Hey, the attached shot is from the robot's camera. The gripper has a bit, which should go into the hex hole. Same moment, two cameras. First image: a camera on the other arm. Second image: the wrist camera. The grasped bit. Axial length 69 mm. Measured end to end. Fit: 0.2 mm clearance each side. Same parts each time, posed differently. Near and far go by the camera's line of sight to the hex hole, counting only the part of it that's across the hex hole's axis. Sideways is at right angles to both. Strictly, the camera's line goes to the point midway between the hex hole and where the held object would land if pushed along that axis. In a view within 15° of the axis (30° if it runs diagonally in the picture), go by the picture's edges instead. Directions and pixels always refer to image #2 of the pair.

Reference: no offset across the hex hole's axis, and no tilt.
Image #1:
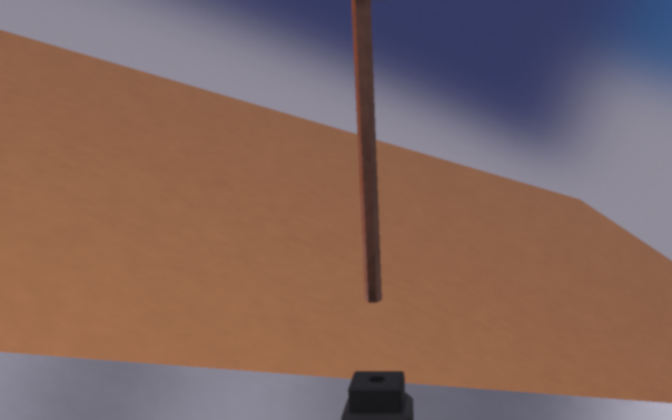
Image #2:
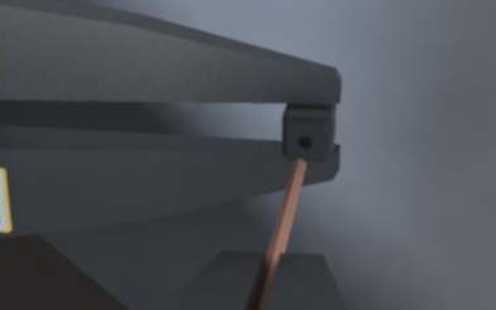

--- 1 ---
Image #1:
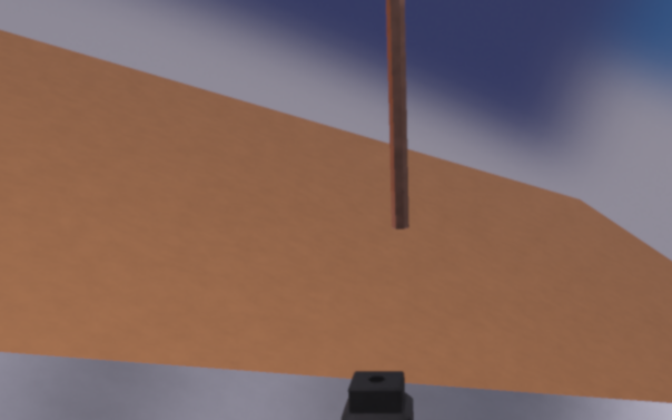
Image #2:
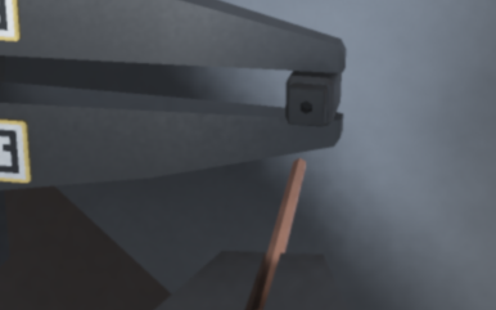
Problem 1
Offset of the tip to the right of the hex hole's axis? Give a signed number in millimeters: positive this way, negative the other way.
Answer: 4.6

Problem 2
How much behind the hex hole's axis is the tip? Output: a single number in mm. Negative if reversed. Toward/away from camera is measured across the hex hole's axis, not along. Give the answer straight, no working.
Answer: 3.3

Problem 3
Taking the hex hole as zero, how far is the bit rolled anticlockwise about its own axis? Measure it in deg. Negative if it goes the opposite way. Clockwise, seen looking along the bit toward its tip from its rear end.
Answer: 1
